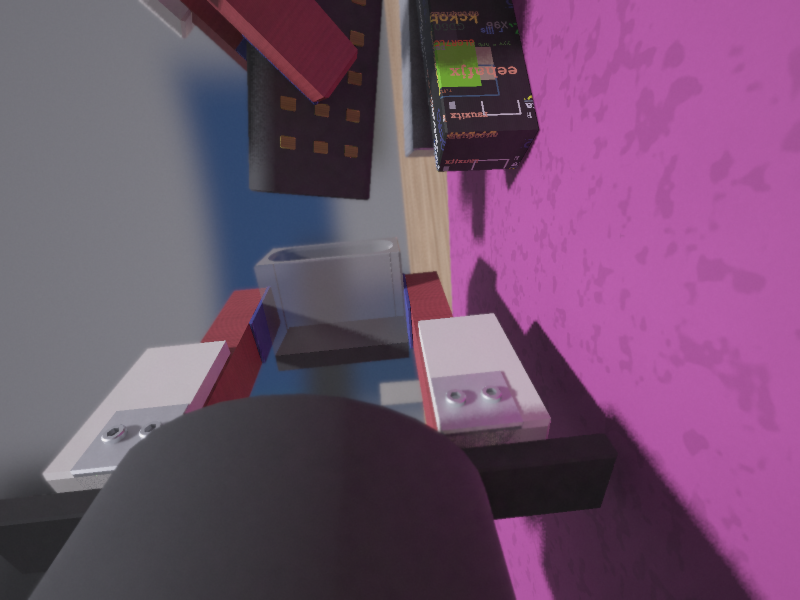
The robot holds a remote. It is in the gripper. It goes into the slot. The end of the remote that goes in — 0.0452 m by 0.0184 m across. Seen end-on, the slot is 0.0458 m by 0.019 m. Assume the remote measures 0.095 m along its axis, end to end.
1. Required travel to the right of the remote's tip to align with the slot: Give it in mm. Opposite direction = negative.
4.0
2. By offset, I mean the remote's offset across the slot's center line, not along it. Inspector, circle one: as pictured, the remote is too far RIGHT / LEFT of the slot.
Left
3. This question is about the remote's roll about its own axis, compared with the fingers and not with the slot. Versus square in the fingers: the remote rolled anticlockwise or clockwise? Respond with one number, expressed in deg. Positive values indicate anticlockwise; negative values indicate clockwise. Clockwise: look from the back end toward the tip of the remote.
0
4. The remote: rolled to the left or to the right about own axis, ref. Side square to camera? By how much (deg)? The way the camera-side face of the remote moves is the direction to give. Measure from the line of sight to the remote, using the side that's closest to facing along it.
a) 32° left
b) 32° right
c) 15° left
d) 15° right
d
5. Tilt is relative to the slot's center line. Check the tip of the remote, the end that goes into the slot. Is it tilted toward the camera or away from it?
Toward the camera
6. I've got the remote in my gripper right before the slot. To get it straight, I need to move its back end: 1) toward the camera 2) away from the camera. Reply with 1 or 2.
1
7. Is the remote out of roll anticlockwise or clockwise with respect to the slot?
anticlockwise
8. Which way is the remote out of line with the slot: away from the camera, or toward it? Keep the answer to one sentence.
It is out of line away from the camera.
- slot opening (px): (331, 250)
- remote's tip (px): (312, 195)
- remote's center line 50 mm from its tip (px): (316, 47)
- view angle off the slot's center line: 77°
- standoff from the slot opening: 20.8 mm
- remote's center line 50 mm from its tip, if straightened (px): (287, 43)
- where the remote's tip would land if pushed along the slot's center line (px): (321, 248)
